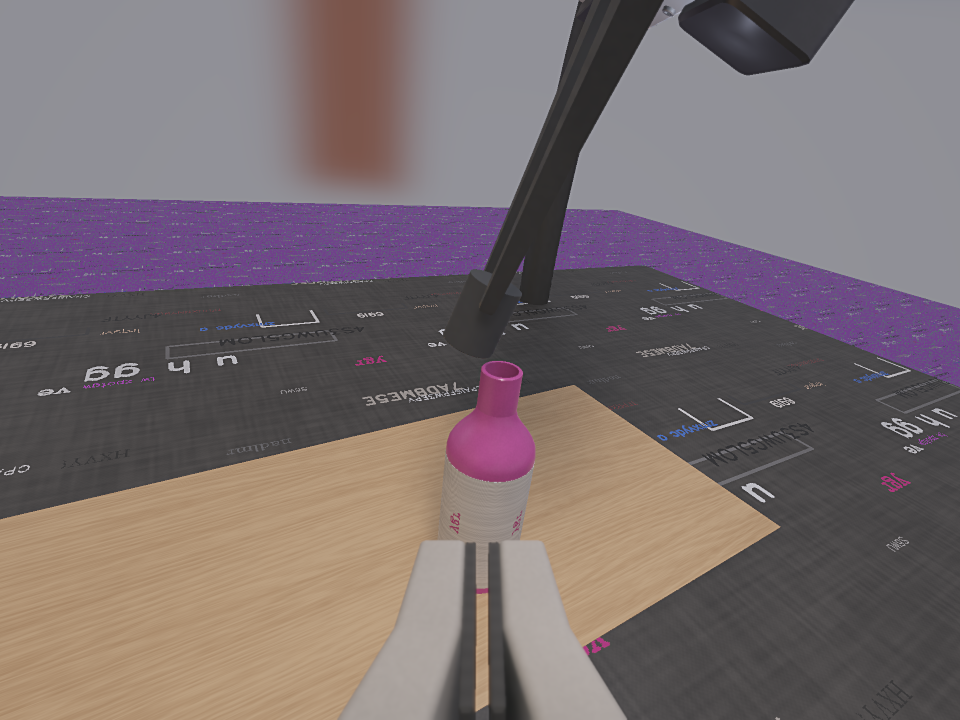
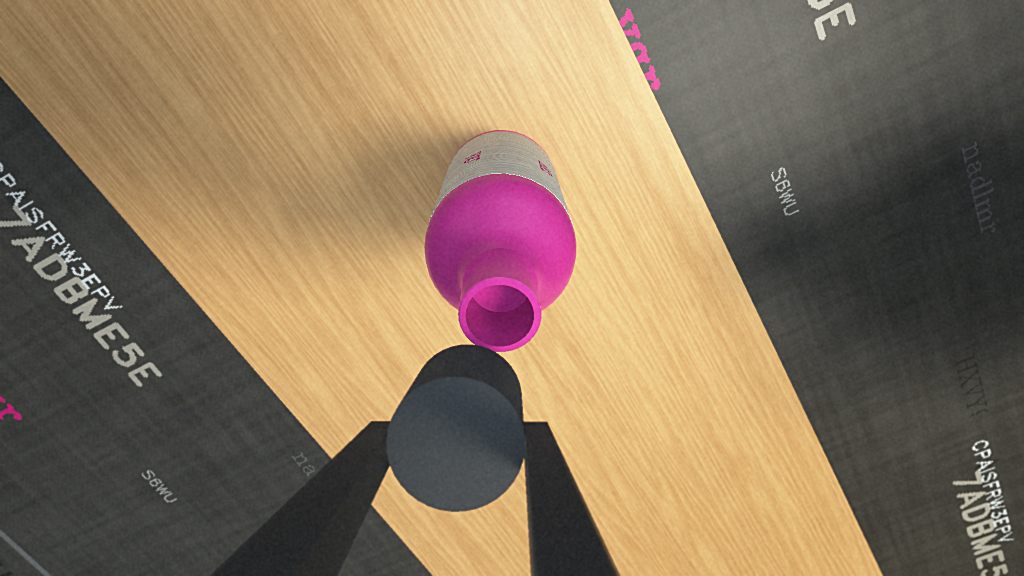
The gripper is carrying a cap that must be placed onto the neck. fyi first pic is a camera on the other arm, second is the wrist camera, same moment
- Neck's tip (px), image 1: (502, 369)
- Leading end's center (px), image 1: (467, 343)
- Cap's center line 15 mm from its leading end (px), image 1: (481, 315)
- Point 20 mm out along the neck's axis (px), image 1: (507, 328)
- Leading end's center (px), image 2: (467, 397)
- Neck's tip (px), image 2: (499, 316)
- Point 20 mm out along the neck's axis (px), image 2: (499, 360)
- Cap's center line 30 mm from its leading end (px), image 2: (456, 442)
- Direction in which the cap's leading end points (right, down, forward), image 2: [0.00, -0.09, 1.00]
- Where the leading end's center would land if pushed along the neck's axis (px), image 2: (469, 378)
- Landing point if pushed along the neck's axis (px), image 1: (466, 359)
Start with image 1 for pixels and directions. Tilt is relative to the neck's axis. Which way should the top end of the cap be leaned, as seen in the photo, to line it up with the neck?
Left
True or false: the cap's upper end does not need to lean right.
true
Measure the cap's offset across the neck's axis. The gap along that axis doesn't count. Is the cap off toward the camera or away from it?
away
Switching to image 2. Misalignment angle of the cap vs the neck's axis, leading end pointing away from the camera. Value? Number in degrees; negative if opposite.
17.8
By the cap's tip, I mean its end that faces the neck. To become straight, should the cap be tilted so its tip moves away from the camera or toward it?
It should be tilted so its tip moves toward the camera.
